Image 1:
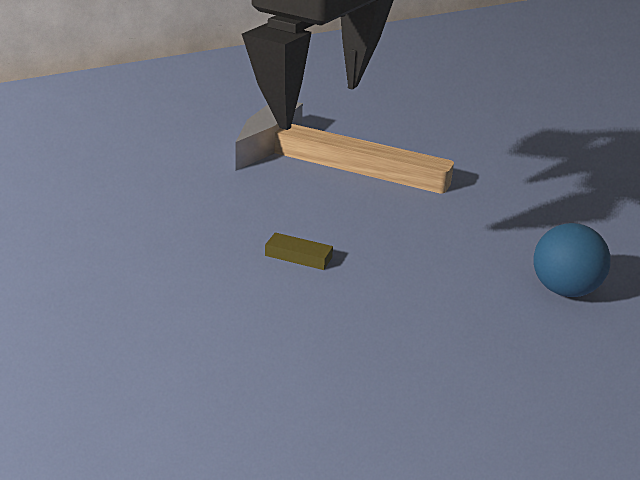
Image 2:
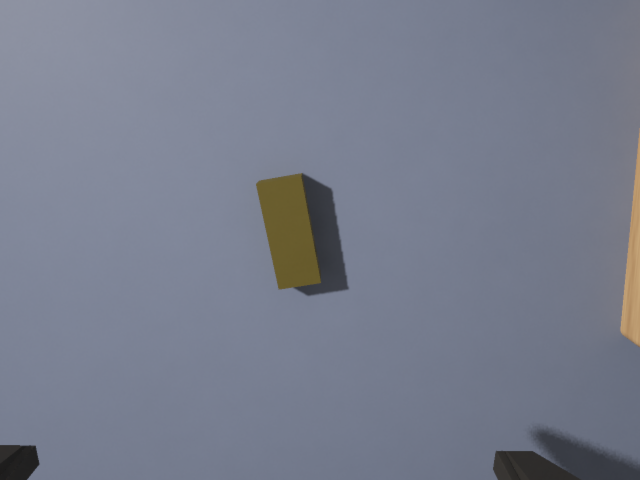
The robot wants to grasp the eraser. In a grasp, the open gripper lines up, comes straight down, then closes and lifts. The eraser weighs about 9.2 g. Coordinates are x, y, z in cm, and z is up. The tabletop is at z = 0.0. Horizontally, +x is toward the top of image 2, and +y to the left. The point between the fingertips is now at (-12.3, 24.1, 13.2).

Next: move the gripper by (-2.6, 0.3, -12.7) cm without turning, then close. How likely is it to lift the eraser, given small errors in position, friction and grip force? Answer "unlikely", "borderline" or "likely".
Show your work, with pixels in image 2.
Open fingertips: (204, 302) and (382, 304)
Their height above the table: 0.5 cm
Way in: clear.
Between the pads: nothing. They close 0.8 cm to the side of it.
Answer: unlikely

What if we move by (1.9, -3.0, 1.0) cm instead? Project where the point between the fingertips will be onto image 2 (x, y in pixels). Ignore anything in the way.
(441, 408)

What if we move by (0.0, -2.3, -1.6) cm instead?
(374, 404)
